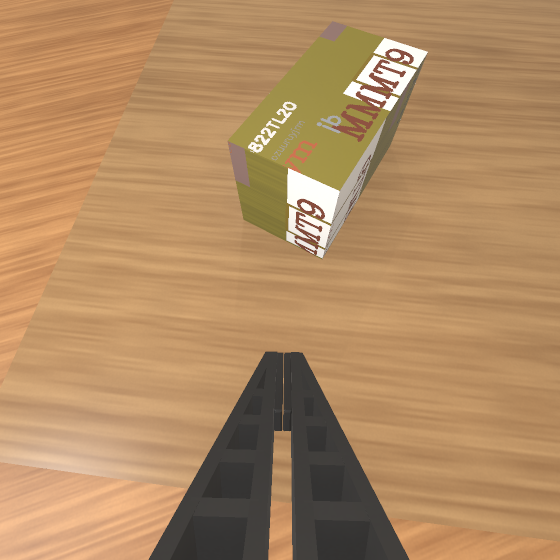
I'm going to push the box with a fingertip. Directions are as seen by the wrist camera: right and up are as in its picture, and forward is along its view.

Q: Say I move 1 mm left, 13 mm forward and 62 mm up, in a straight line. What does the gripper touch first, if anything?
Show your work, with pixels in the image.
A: Path of the gripper's tip: (283, 360) to (281, 196)
Height above the table: 10 mm to 23 mm
After 51 mm, a finger hits the box at (298, 215).
Answer: The box
